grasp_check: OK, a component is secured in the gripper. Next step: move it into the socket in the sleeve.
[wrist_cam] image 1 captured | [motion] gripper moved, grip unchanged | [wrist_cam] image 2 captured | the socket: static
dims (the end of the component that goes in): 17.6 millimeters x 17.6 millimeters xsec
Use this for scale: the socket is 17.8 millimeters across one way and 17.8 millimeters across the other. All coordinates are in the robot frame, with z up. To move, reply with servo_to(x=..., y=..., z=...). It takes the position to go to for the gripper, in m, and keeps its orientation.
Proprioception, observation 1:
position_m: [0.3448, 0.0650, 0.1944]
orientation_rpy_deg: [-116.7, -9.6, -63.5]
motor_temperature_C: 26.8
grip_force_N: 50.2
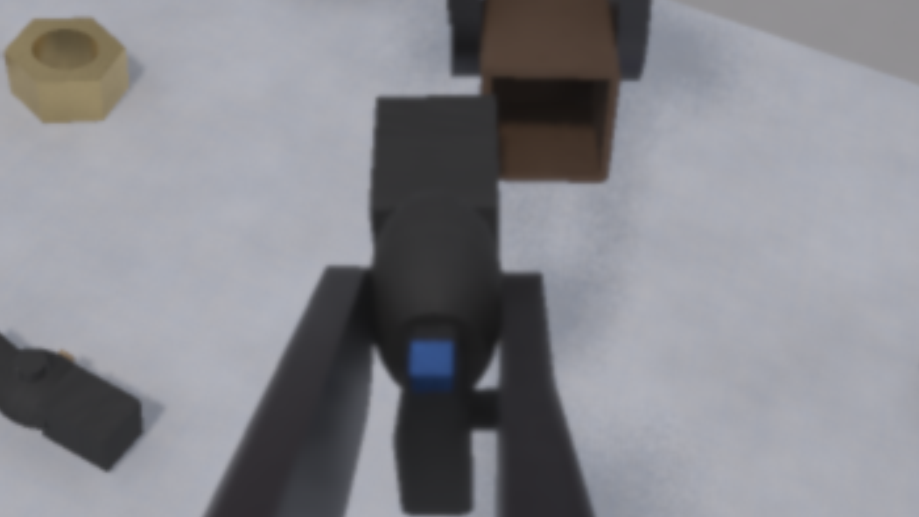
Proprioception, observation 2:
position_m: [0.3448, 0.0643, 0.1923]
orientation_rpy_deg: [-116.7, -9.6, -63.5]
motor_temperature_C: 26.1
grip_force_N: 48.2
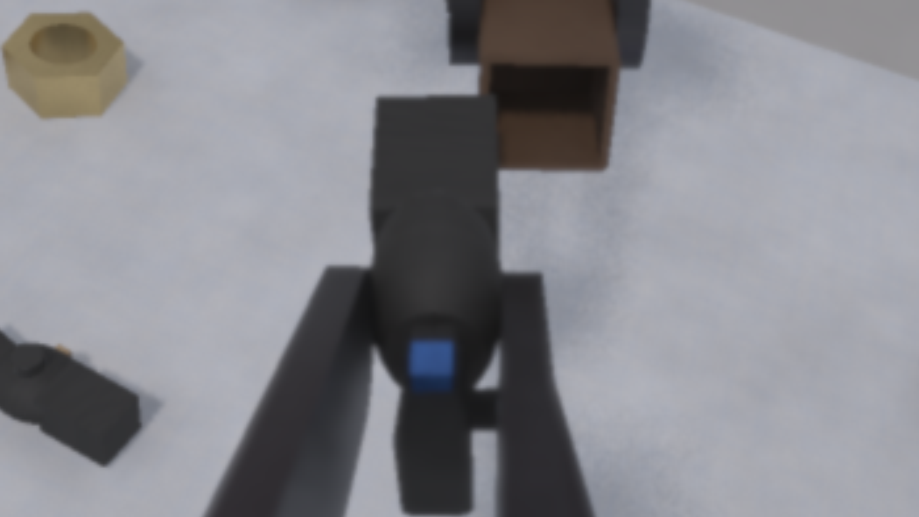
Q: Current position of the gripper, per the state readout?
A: [0.3448, 0.0643, 0.1923]
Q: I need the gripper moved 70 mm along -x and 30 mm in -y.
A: servo_to(x=0.2748, y=0.0343, z=0.1923)
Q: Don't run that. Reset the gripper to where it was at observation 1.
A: servo_to(x=0.3448, y=0.0650, z=0.1944)
